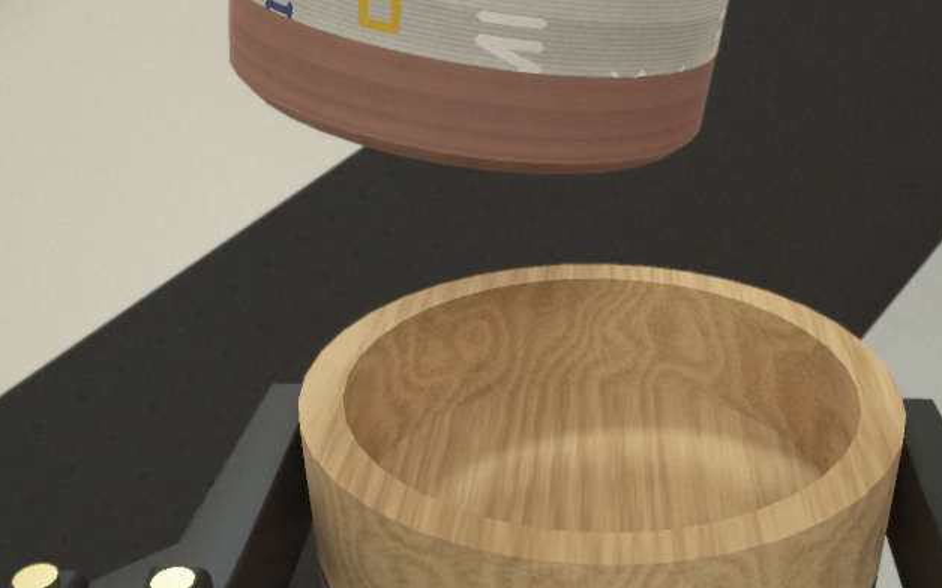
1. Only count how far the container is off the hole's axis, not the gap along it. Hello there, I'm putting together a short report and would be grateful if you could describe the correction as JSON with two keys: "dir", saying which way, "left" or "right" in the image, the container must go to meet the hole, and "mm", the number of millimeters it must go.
{"dir": "right", "mm": 18}

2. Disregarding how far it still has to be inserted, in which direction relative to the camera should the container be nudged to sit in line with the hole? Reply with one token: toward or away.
toward

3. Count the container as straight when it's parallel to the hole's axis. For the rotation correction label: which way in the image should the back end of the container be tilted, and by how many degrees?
Left, 8°

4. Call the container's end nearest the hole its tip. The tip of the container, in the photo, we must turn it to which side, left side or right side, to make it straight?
right

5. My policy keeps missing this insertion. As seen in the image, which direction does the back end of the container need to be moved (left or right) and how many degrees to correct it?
Left, 8 degrees
